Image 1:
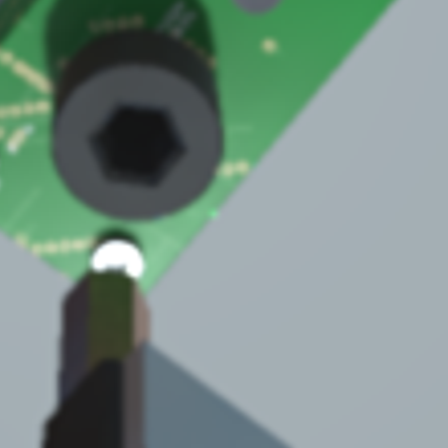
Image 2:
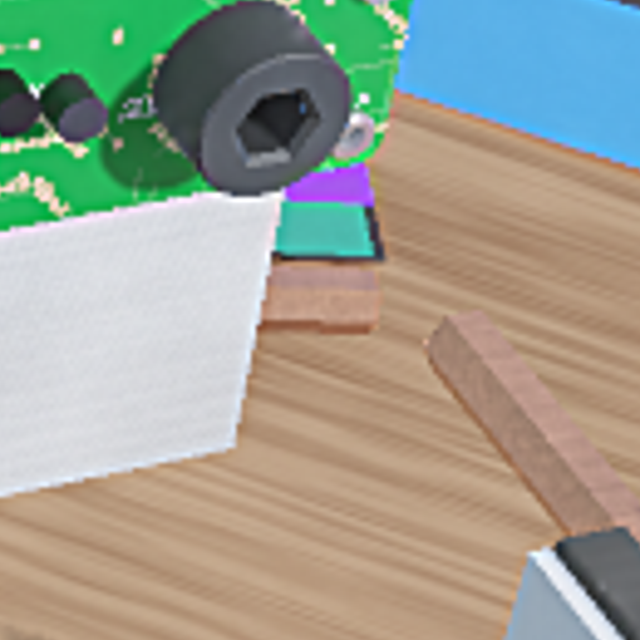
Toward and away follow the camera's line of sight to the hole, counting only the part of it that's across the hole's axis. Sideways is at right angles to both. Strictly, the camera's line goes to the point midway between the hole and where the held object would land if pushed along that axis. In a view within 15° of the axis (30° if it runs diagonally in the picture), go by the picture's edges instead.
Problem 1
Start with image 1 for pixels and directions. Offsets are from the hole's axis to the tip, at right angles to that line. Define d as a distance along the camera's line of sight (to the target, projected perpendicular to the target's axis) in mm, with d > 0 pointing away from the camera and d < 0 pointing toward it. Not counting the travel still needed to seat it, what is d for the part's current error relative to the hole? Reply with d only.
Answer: 0.8

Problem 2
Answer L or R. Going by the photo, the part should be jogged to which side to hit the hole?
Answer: R
